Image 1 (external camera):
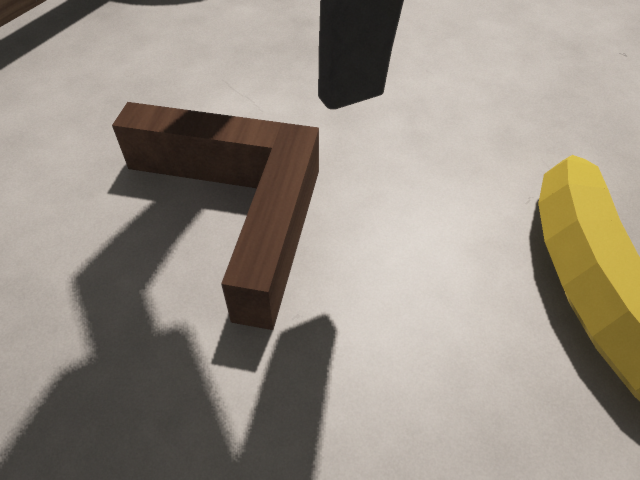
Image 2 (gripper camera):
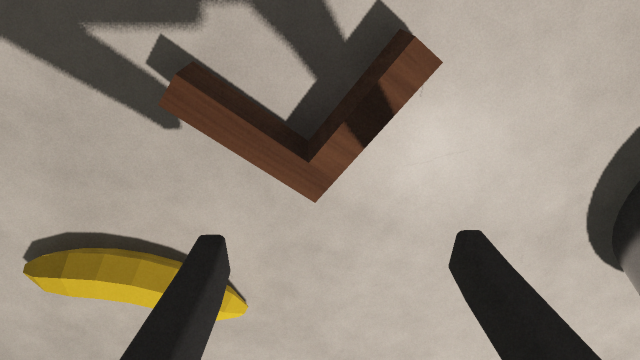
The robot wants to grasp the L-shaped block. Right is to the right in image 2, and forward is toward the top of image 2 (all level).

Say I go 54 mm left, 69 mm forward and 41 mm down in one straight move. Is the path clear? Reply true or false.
true
